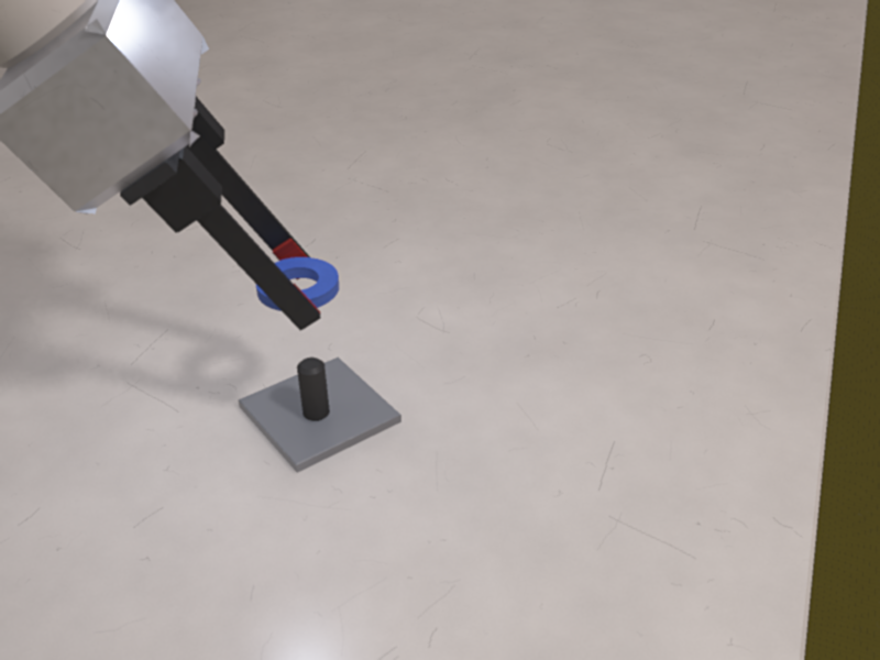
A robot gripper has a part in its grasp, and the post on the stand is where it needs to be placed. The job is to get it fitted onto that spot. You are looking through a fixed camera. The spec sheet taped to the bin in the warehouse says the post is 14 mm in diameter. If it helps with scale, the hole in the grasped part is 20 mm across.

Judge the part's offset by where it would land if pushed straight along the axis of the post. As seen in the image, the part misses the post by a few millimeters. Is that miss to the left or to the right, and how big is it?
To the left, 1.4 mm

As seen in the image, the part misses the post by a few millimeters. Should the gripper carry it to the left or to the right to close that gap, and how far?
To the right, 1.4 mm

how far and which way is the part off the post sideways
1.4 mm left
